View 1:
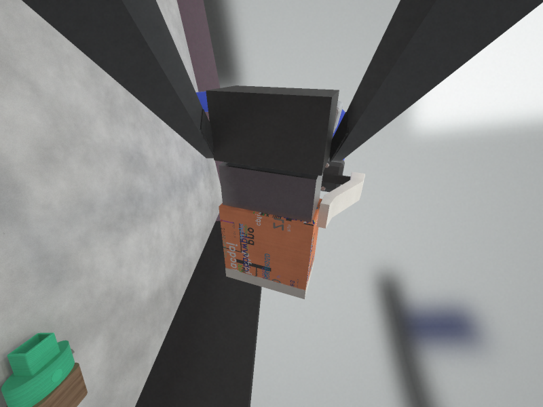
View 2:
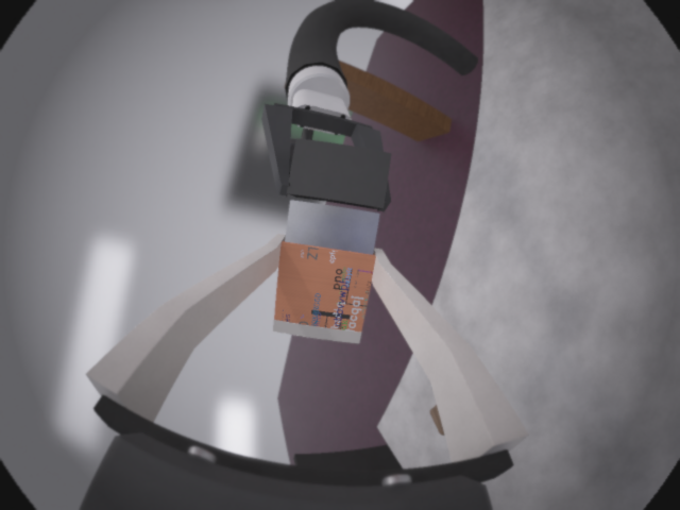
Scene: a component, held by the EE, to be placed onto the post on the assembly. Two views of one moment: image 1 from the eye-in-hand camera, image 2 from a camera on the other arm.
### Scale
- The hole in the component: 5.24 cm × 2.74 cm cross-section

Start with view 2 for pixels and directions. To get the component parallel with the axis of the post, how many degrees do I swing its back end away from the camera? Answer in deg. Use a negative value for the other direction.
0
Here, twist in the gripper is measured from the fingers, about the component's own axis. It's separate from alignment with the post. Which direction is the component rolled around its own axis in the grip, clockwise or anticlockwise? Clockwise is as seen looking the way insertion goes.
clockwise
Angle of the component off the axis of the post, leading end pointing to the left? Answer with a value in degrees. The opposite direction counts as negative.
0
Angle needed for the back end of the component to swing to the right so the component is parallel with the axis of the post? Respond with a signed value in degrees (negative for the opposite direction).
0
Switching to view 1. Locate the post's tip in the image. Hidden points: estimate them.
(273, 163)
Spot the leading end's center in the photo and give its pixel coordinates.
(274, 157)
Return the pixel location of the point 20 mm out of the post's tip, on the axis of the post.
(273, 124)
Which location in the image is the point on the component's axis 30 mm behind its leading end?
(275, 95)
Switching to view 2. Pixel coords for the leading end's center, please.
(334, 201)
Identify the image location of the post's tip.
(335, 206)
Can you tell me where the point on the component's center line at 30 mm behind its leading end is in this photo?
(342, 154)
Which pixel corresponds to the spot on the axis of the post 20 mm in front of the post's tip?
(340, 174)
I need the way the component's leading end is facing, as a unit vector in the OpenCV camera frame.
[-0.15, 0.98, 0.16]
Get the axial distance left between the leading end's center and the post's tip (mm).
3.0 mm
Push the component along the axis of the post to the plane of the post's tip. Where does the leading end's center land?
(334, 206)
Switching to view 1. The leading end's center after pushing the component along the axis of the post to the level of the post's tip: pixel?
(274, 163)
